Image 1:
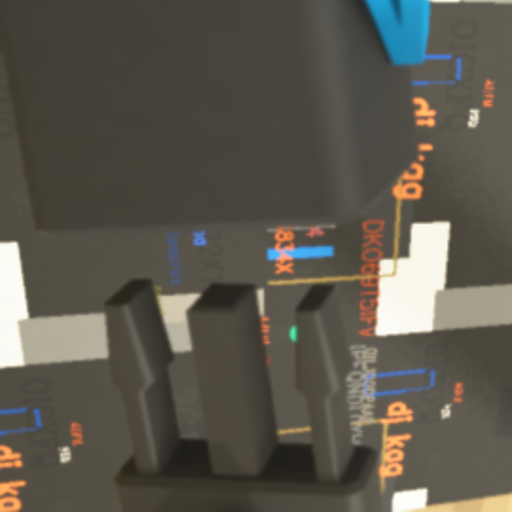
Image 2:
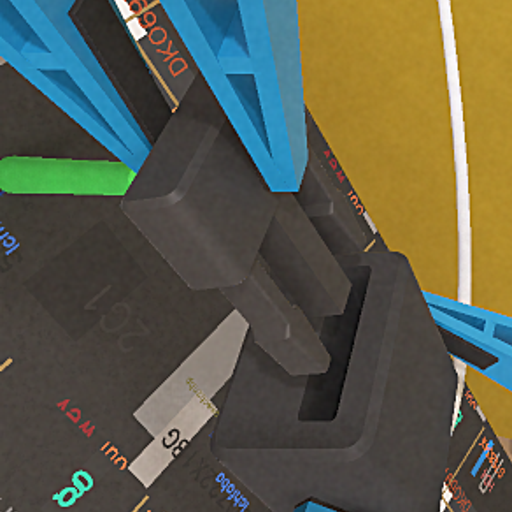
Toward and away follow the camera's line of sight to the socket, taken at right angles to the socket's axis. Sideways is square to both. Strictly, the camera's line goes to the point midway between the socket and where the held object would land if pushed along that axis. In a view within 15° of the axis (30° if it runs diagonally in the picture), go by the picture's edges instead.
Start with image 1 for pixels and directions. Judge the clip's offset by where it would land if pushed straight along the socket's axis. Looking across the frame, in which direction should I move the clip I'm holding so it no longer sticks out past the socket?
To the right.
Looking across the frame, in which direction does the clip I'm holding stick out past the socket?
To the left.
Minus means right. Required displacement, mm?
-1.9 mm
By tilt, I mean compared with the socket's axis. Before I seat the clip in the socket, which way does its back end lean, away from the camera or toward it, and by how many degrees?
Away from the camera, by 8 degrees.
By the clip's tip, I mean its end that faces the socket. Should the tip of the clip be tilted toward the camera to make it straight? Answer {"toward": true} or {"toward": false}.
{"toward": false}
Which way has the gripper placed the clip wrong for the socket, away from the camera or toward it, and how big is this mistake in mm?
Toward the camera, 1.8 mm.
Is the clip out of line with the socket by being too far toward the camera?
Yes
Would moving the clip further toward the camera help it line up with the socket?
No
